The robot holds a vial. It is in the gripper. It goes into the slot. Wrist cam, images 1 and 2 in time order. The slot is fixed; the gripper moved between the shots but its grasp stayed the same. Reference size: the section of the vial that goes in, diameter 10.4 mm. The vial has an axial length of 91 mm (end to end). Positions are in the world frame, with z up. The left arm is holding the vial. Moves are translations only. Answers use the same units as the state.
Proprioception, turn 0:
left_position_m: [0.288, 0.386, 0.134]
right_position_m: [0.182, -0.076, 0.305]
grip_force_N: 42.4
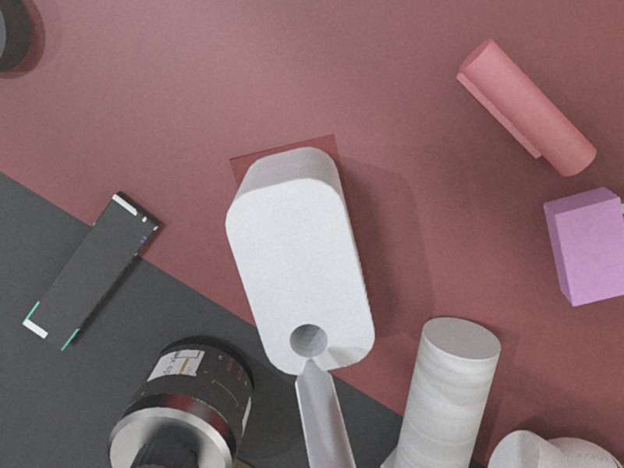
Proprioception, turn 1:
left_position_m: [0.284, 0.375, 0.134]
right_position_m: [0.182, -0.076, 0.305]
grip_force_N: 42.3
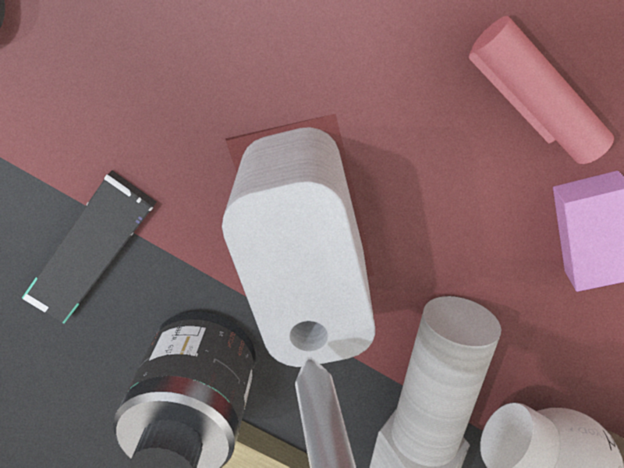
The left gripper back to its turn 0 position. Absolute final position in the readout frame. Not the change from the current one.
[0.288, 0.386, 0.134]

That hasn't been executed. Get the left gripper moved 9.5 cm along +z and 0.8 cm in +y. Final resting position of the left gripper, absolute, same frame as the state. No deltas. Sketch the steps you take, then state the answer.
Now at [0.284, 0.375, 0.134]
Move by [0.000, 0.008, 0.095]
x: 0.284 + 0.000 = 0.284
y: 0.375 + 0.008 = 0.383
z: 0.134 + 0.095 = 0.229
=> [0.284, 0.383, 0.229]
